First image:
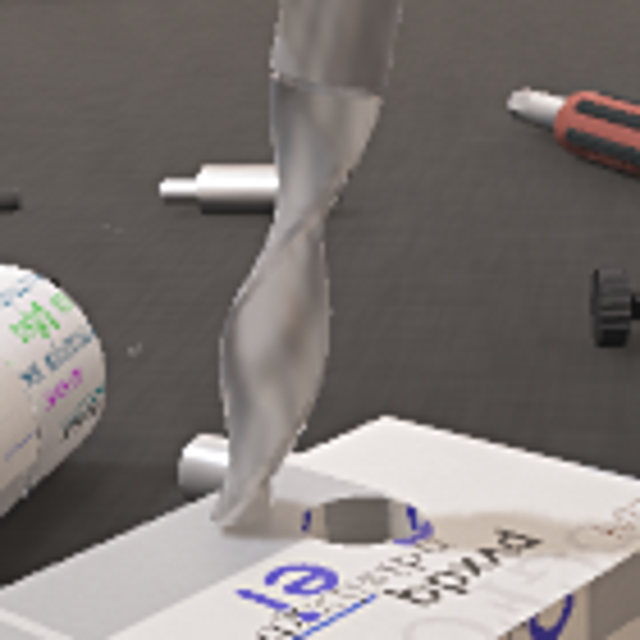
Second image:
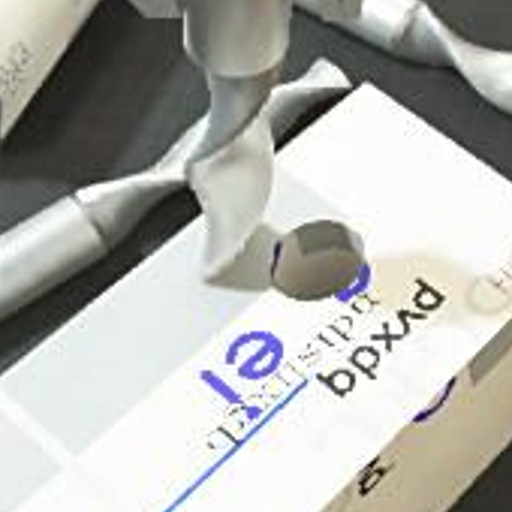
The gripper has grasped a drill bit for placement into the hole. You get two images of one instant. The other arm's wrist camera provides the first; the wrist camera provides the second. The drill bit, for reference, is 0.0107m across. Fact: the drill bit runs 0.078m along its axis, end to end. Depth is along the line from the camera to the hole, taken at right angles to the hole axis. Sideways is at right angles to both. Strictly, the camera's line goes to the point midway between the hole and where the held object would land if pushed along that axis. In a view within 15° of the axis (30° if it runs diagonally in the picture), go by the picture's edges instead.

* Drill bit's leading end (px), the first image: (242, 509)
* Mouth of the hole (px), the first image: (361, 520)
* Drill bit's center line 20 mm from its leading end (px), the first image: (279, 323)
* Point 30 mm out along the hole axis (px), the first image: (351, 225)
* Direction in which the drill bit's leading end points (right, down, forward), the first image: [-0.17, 0.89, 0.43]
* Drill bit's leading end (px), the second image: (223, 247)
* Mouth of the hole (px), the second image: (317, 260)
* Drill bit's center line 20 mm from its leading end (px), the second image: (228, 161)
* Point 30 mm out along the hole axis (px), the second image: (274, 123)
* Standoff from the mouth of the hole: 0.9 mm
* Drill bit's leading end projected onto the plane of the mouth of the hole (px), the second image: (224, 251)
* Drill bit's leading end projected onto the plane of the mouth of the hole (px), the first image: (243, 516)

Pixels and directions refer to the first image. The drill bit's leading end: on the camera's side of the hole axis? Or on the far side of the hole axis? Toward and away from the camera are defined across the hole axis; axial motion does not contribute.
Far side

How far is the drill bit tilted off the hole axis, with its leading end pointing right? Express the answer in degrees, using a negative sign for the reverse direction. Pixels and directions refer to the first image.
-14

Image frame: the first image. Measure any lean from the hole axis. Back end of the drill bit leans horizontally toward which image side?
Right

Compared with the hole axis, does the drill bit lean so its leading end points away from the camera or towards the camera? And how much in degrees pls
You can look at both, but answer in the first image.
1° away
